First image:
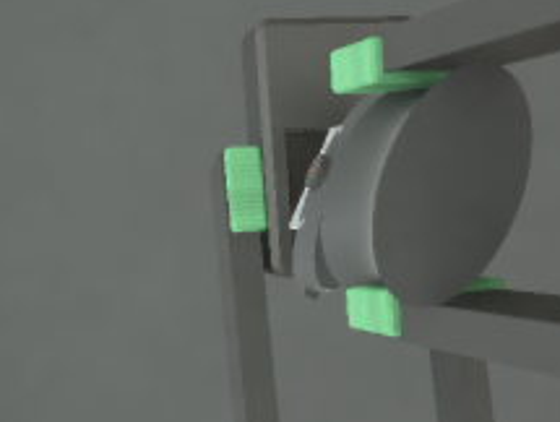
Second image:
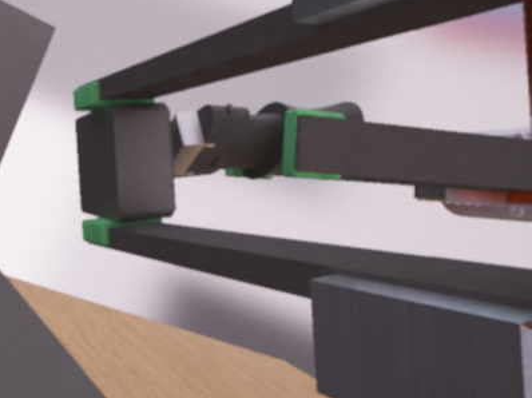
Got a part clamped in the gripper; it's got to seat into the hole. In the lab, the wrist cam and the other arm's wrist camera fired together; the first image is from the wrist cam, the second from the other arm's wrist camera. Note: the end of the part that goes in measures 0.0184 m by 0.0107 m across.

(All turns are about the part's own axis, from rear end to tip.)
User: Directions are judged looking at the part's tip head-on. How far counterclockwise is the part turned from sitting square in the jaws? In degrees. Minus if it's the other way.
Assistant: +28
